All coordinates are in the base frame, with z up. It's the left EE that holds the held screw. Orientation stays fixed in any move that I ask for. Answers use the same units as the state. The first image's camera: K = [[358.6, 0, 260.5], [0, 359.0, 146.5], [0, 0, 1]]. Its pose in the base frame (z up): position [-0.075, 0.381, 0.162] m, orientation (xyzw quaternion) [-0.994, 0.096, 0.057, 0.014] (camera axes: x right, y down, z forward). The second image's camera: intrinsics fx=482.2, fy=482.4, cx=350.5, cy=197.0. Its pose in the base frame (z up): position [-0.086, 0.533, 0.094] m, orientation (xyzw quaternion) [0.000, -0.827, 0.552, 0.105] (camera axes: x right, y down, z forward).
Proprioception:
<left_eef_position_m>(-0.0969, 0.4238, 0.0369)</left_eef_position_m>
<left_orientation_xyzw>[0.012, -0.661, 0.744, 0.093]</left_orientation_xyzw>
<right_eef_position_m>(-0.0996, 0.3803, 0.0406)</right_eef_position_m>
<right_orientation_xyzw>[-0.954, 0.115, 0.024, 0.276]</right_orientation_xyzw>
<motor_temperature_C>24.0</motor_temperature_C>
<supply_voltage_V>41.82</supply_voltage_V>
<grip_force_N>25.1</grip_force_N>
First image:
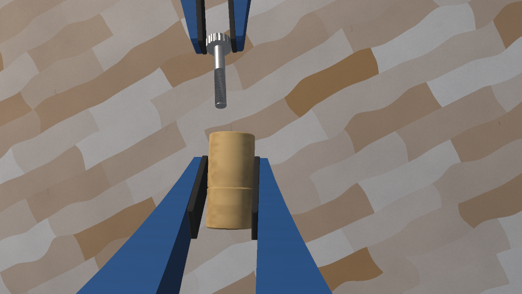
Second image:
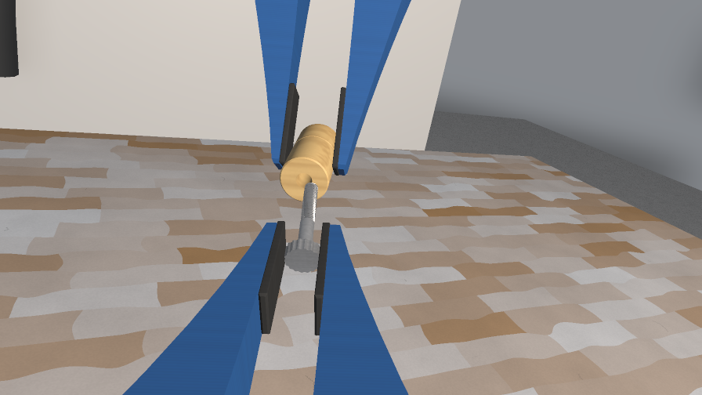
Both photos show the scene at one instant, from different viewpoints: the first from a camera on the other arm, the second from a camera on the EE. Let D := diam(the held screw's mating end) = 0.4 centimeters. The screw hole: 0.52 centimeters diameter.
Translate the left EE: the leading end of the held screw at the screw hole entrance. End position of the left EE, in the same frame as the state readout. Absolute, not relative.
(-0.0953, 0.4136, 0.0348)
